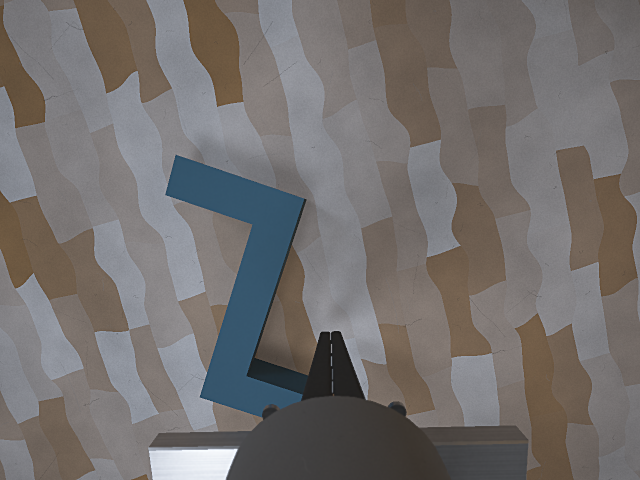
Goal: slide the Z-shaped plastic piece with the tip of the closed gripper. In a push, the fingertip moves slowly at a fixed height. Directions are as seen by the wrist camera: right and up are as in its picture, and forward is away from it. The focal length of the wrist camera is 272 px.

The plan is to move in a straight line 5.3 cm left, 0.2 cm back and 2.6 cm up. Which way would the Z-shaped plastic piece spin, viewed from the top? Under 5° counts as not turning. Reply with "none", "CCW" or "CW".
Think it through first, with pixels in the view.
The push goes from [330, 338] to [239, 294].
In the view, it goes mostly left.
The center of mass is at [253, 297].
The push's line passes through the center of mass.
Pushing left, through the center of mass, slides it with almost no turn.
Answer: none
